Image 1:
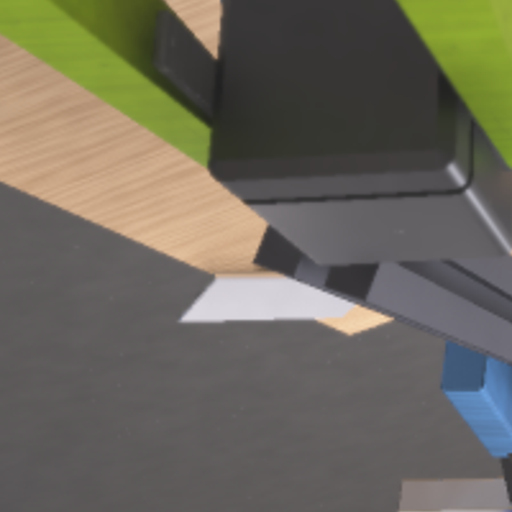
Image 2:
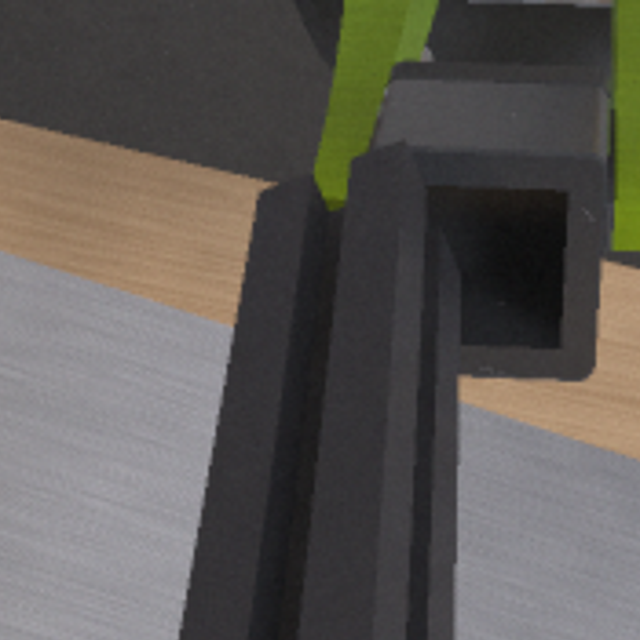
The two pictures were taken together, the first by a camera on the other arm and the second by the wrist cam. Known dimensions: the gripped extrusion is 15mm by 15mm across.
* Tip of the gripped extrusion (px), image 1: [331, 222]
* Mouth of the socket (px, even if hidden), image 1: [417, 165]
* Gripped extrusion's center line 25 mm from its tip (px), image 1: [403, 261]
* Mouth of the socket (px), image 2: [482, 268]
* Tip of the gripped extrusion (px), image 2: [361, 235]
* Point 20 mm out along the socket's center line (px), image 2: [470, 351]
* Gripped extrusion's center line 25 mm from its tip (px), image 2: [348, 369]
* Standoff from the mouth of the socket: 4.9 mm
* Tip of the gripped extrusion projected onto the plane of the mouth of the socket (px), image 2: [366, 216]
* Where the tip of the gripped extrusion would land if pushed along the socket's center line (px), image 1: [317, 209]
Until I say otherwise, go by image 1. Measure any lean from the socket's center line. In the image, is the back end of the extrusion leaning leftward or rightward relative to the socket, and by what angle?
Rightward, 3°
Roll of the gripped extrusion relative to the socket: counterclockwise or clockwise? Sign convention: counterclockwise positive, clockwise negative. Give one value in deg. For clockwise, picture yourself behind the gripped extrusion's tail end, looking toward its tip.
21
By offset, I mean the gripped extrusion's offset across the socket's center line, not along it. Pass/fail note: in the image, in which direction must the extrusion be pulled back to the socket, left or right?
Right
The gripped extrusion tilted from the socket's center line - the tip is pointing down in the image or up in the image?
Down
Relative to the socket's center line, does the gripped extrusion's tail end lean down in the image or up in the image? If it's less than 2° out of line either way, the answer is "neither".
Up
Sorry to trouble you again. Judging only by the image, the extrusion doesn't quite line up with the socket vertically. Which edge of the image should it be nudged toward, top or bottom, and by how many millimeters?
Top, 5.3 mm
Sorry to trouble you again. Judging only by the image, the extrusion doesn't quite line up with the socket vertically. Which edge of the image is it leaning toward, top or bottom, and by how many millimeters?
Bottom, 5.3 mm
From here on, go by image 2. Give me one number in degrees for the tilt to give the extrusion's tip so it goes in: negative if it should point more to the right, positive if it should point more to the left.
-4°
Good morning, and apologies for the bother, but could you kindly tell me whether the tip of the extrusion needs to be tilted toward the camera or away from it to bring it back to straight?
Away
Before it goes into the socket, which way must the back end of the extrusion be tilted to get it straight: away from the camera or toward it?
The back end must be tilted 5° toward the camera.
